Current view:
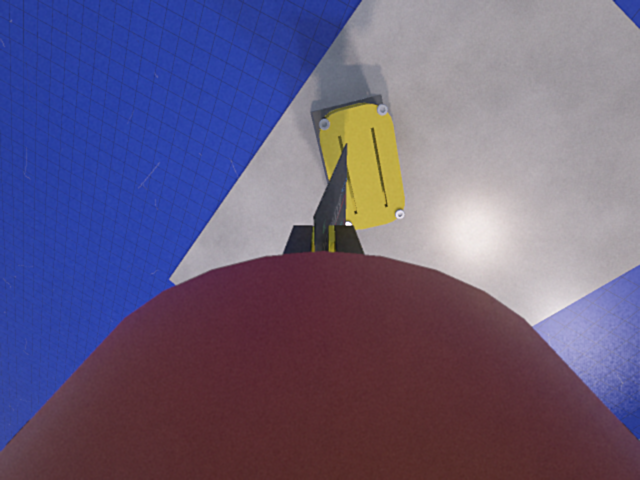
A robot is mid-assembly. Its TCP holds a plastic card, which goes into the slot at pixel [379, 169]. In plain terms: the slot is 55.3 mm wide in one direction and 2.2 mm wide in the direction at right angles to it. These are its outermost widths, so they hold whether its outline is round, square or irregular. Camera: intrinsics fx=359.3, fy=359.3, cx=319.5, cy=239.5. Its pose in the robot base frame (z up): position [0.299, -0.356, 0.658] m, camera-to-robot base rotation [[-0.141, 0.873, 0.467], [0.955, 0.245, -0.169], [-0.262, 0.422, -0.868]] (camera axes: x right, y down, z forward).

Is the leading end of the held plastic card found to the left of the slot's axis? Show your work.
Leading end at (345, 186), slot at (379, 169)
Gap along the axis ≈ 29.9 mm
Pushed straight in, it lands at (343, 176)
Its miss has a component of 36.2 px left
Scale that way ≈ 1.47 px/mm
Offset = 36.2 / 1.47 = 24.6 mm
Answer: yes
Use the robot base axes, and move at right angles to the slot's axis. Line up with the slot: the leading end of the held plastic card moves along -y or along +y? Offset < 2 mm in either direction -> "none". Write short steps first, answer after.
Move right ≈ 24.5 mm, along [-0.14, 0.96, -0.26]
Move toward the bottom of the picture ≈ -4.9 mm, along [0.98, 0.16, 0.06]
y: 24.5 × 0.96 + -4.9 × 0.16 = 22.7 mm
Answer: +y
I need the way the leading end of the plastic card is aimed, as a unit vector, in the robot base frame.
[-0.11, -0.08, -0.99]
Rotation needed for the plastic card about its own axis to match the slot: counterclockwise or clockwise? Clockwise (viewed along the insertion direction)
counterclockwise
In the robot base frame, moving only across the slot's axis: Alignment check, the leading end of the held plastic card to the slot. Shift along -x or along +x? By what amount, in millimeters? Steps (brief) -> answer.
Move right ≈ 24.5 mm, along [-0.14, 0.96, -0.26]
Move toward the bottom of the picture ≈ -4.9 mm, along [0.98, 0.16, 0.06]
x: 24.5 × -0.14 + -4.9 × 0.98 = -8.2 mm
Answer: 8.2 mm -x
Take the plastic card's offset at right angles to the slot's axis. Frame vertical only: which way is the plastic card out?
Toward the bottom
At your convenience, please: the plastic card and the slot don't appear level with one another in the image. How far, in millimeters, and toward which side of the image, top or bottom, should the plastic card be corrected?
Toward the top, 4.9 mm
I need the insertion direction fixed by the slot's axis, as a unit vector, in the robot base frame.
[0.10, -0.25, -0.96]
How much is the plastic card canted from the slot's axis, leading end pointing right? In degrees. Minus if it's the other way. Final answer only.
11
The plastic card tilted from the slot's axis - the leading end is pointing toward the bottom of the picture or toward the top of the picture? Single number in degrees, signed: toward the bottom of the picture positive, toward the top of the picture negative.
-11
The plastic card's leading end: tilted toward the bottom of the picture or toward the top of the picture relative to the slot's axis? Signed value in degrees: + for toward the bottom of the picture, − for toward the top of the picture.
-11
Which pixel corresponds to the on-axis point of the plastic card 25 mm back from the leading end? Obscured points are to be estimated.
(339, 205)
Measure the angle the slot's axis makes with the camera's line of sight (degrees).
14
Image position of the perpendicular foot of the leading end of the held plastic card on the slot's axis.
(387, 178)
